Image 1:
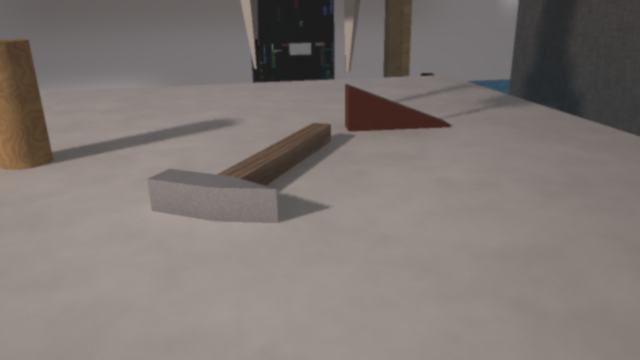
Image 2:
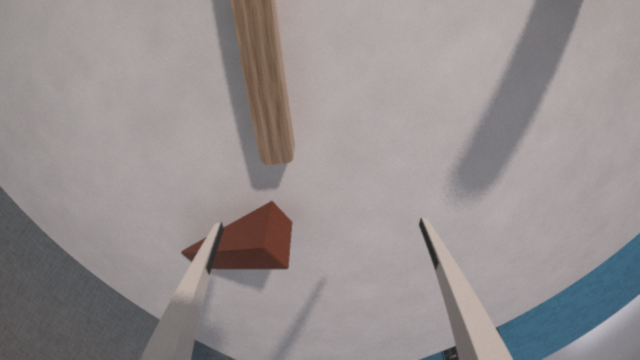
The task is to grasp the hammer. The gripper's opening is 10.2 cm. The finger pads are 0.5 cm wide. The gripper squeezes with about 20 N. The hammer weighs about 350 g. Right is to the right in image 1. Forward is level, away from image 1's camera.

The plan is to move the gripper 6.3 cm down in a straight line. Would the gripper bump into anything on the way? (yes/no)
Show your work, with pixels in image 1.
Path of the gripper's tip: (300, 70) to (302, 130)
Height above the table: 6.9 cm to 0.6 cm
Nothing is in the way.
Answer: no
